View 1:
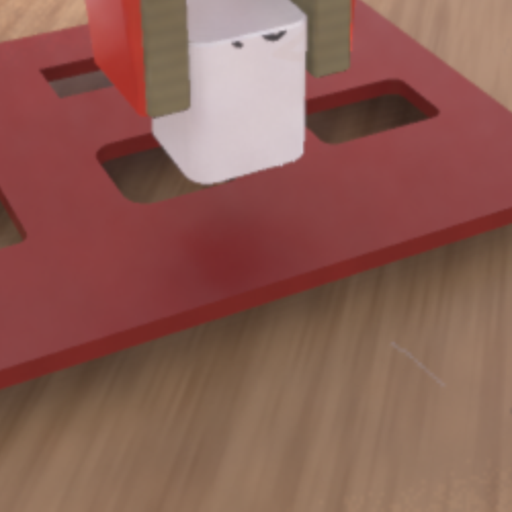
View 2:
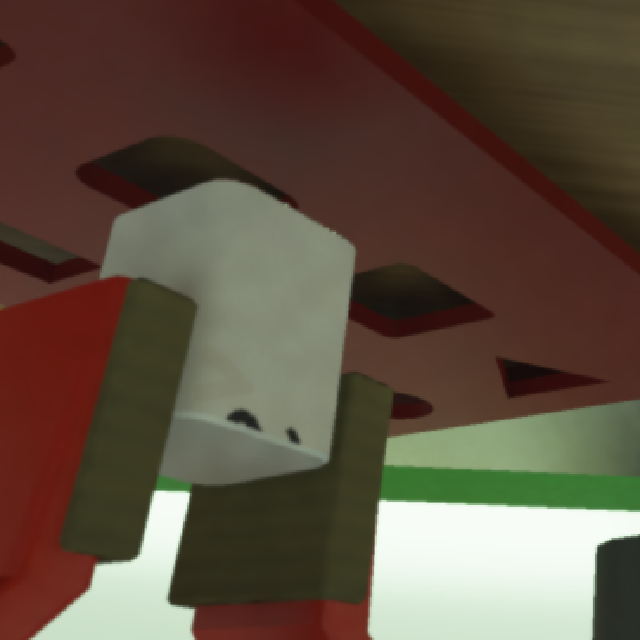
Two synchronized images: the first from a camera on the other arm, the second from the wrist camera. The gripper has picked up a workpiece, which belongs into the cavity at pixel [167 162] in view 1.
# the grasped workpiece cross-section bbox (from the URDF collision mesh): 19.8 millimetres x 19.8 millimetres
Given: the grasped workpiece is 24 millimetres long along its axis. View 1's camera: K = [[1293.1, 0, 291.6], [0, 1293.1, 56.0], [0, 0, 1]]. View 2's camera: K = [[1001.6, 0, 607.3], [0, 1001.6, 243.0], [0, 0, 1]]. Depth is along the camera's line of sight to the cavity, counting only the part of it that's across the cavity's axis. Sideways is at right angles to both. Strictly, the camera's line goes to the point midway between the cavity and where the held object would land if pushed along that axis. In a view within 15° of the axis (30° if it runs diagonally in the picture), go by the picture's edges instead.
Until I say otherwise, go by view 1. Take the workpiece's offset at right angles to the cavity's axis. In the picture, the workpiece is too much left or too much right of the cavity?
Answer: Too much right
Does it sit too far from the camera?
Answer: No.
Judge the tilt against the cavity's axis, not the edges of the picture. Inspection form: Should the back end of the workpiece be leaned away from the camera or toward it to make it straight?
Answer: The back end should be leaned 2.0° away from the camera.
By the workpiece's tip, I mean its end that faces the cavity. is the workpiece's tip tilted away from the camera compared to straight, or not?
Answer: yes
